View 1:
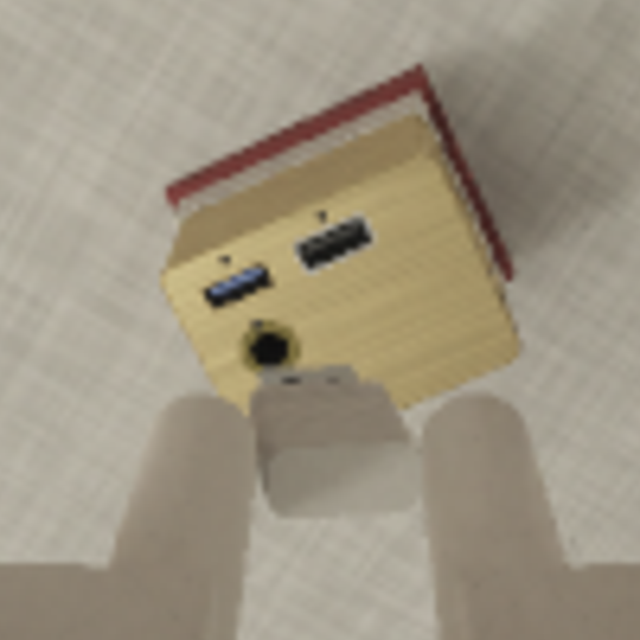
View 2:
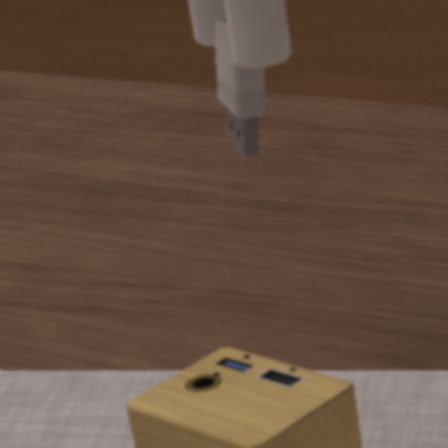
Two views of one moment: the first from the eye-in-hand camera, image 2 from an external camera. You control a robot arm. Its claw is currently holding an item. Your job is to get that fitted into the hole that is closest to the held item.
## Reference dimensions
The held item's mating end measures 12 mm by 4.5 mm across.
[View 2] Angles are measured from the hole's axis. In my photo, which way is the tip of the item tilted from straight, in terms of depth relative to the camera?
Away from the camera
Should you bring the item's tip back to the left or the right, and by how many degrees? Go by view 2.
The right, 6°
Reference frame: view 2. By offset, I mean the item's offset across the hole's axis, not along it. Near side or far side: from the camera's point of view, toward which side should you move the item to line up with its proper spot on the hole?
Near side
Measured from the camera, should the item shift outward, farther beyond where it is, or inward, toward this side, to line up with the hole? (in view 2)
Inward
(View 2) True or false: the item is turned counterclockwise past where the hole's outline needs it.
False
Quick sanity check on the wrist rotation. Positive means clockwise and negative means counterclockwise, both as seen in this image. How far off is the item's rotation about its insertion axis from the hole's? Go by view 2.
25°
